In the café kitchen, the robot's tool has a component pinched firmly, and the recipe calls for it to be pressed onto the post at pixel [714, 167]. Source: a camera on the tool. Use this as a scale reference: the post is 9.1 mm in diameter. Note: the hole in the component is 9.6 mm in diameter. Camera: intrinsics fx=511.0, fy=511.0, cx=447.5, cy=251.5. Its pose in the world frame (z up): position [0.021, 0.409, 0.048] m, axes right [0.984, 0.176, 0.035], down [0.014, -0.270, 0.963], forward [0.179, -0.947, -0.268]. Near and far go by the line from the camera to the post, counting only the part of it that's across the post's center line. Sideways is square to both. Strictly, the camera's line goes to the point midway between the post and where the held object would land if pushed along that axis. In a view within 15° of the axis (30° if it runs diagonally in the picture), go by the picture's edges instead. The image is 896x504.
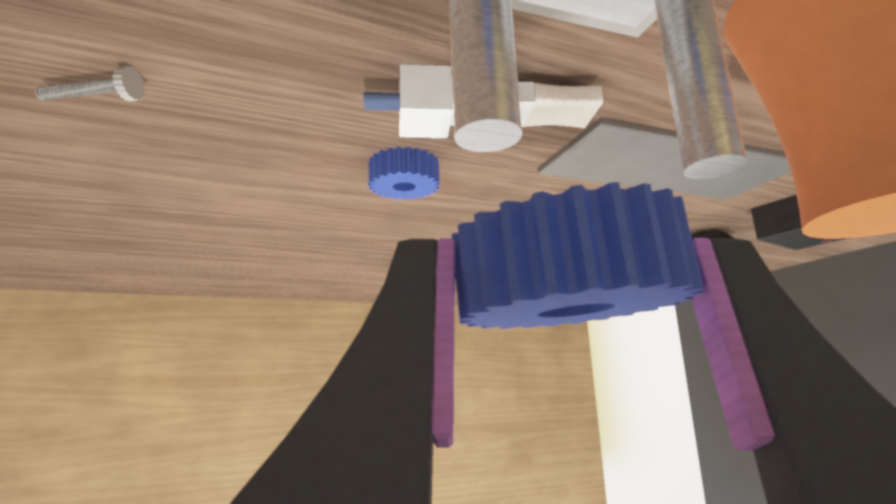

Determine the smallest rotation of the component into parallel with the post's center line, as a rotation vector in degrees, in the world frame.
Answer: [1, -3, 0]

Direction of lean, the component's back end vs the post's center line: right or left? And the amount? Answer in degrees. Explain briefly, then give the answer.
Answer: Leading end at (562, 228)
10 mm back along its center line: (574, 302)
If it were straight, that would be at (570, 302)
The difference has a component of 4.1 px right
At about 7.97 px/mm, that's 4.1 / 7.97 = 0.5 mm
Its back end leans asin(0.5 / 10) = 3° that way, so its leading end points left
Answer: Right, 3 degrees

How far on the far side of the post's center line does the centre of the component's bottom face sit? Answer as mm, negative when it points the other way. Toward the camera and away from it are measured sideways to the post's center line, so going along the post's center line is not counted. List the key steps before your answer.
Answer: Leading end at (562, 228), post at (714, 167)
Gap along the axis ≈ 12.6 mm
Pushed straight on, it lands at (554, 142)
Its miss has a component of 55.5 px to the near side
Scale that way ≈ 2.72 px/mm
Offset = 55.5 / 2.72 = 20.4 mm
Answer: -20.4

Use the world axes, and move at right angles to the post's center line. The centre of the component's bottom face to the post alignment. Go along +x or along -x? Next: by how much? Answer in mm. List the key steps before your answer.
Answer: Move right ≈ 21.4 mm, along [0.84, 0.55, 0.00]
Move to the far side ≈ 20.4 mm, along [0.55, -0.84, 0.00]
x: 21.4 × 0.84 + 20.4 × 0.55 = 29.2 mm
Answer: +x, 29.2 mm

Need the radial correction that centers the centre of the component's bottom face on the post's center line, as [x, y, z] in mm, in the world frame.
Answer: [29.1, -5.3, 0.0]
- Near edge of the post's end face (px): (716, 156)
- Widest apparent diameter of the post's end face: 65 px
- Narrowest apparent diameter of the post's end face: 20 px
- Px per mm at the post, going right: 7.1
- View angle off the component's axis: 73 degrees
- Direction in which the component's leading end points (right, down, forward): [-0.09, -0.96, 0.27]
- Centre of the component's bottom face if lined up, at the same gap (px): (728, 243)
